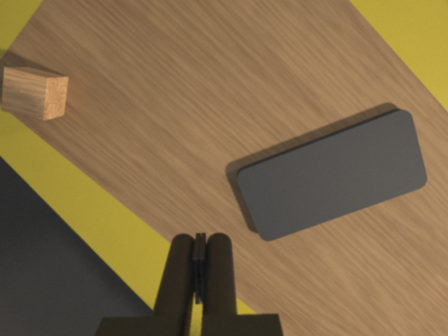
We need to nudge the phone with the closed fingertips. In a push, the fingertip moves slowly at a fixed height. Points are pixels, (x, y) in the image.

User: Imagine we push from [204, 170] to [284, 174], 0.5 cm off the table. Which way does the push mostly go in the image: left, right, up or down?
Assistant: right

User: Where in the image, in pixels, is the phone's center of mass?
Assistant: [330, 177]

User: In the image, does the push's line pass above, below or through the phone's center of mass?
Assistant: Through it

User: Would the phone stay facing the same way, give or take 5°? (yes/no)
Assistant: yes
